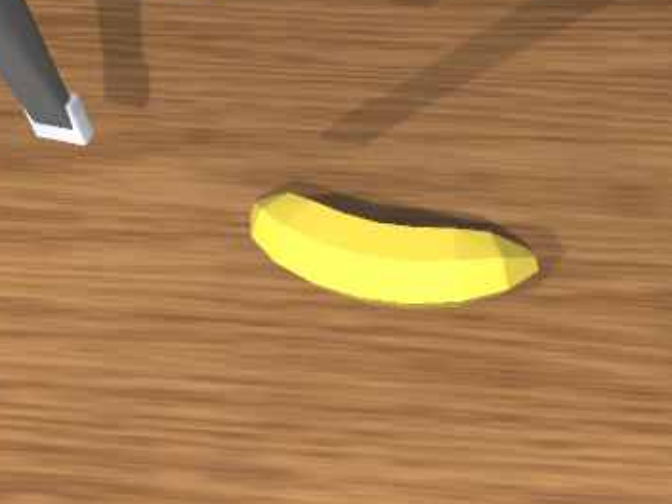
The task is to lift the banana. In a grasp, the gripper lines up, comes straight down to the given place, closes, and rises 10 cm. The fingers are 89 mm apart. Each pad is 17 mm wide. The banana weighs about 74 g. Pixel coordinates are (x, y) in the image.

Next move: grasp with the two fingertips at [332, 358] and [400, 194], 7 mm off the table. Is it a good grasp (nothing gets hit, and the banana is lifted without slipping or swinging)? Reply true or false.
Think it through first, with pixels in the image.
Way in: clear.
The fingers overlap it by 24 mm from their tips.
Width at the pads: 35 mm
Once gripped, the pads press on it head-on.
Weight: about 74 g
Center of mass: [377, 255], 6 mm horizontally from the middle of where it's gripped
The pads can hold that.
Answer: true
